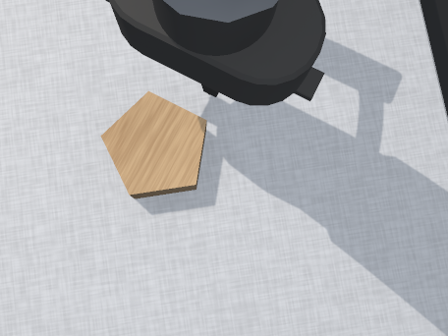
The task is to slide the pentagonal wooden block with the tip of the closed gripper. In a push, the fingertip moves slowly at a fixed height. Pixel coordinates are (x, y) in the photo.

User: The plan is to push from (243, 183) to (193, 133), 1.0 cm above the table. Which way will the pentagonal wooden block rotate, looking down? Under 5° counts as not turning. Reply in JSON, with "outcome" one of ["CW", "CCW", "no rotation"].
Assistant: {"outcome": "CCW"}
